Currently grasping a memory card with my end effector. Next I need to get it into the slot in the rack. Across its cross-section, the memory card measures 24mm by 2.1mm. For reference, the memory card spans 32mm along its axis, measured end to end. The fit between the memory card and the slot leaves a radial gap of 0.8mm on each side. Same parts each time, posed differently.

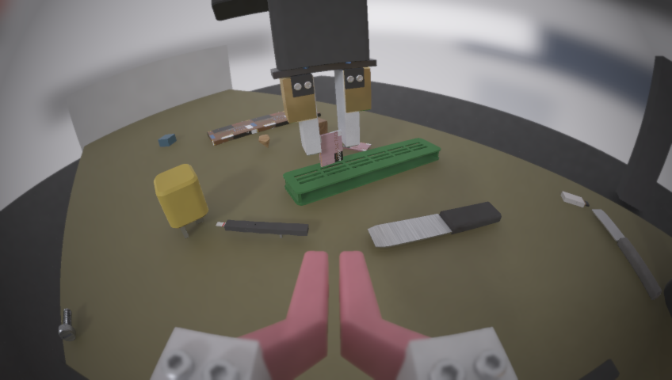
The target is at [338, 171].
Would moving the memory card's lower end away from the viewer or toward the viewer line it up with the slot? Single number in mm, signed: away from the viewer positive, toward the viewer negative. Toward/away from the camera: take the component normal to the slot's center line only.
-3.5

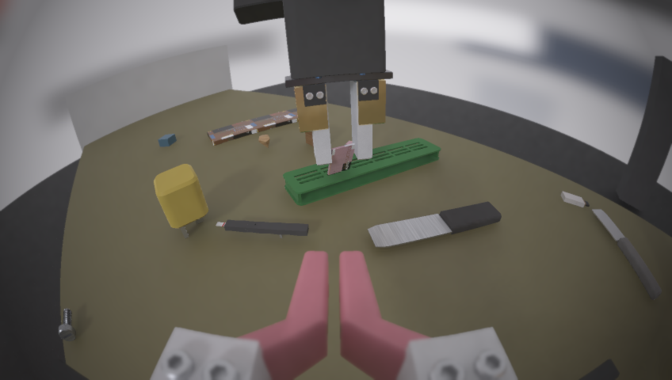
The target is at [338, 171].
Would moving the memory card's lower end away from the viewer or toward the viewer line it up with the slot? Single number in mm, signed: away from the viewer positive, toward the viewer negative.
0.2

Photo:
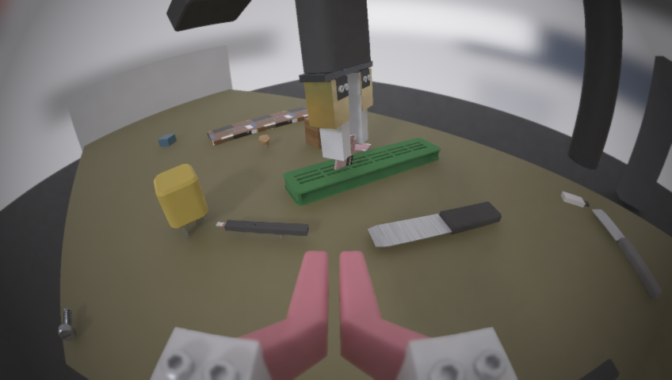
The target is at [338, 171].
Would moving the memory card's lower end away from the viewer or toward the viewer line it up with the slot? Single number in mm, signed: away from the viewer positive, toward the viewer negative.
-2.6

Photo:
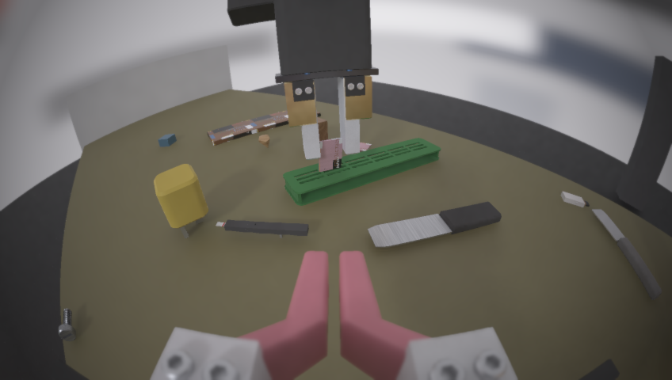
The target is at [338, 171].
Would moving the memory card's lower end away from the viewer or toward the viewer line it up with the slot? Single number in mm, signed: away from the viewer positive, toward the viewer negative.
-3.3

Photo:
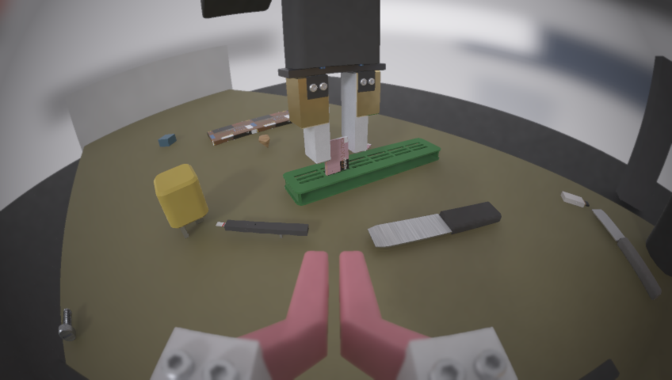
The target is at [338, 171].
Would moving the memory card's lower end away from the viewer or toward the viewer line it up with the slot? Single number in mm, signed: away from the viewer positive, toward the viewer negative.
12.1

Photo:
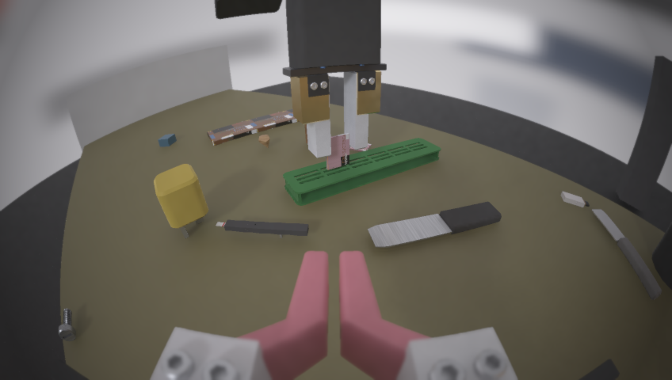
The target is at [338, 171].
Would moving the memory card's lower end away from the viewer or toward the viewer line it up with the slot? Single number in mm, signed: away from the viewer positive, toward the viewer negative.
0.6

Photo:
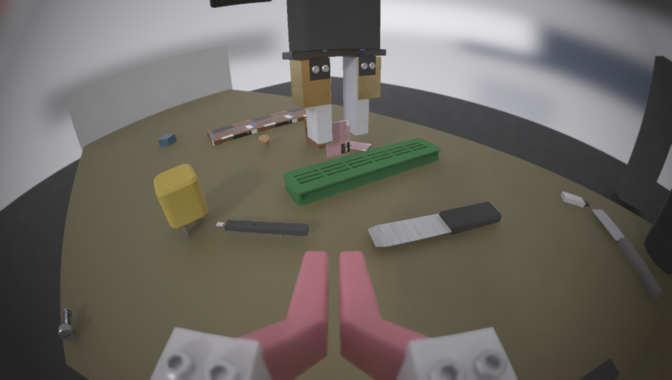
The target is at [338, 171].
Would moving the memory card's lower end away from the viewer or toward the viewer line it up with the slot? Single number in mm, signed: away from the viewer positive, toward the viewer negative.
0.0

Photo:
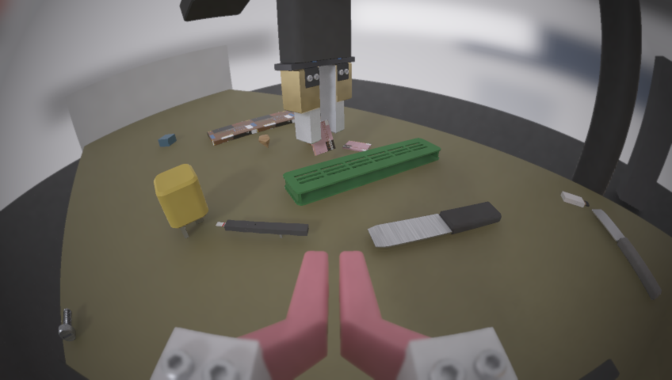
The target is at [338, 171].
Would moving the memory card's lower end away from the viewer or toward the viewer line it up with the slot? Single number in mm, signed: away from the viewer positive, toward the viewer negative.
-25.7
